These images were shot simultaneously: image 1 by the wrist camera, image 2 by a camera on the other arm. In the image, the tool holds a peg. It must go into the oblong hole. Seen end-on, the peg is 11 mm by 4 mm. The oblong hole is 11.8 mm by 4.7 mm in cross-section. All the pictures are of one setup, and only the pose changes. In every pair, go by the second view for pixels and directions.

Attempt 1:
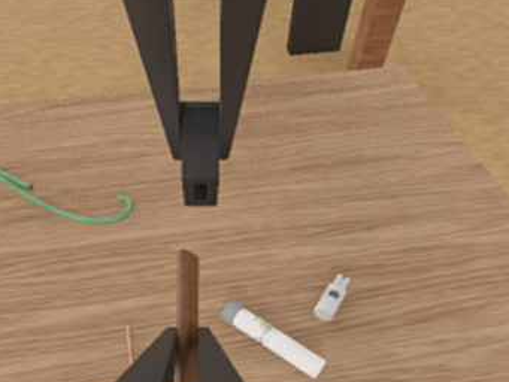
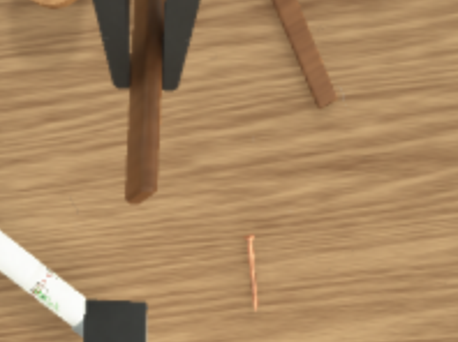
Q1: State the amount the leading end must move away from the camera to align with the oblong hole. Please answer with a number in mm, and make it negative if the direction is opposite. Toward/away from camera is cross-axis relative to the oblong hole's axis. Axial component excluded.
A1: 1.3
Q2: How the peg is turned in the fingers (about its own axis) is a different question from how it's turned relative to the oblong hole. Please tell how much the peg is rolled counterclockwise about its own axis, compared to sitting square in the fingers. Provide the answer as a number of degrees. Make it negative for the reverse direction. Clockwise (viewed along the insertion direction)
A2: 23
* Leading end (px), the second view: [140, 198]
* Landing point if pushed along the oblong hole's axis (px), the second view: [136, 302]

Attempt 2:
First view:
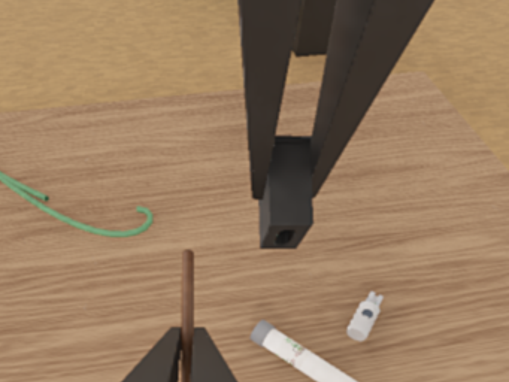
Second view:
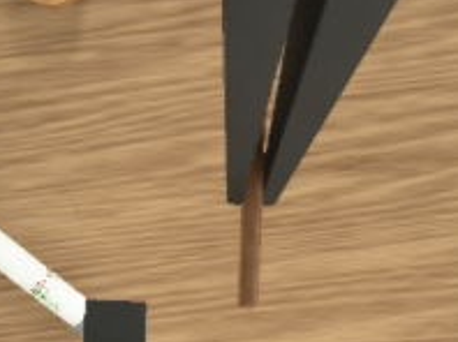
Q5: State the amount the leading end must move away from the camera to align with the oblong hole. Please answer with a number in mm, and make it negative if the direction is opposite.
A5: -15.5
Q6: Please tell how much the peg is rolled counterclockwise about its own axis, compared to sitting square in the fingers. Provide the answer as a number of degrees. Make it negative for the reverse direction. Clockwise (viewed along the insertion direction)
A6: -2
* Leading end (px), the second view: [247, 308]
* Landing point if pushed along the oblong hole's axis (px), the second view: [247, 309]
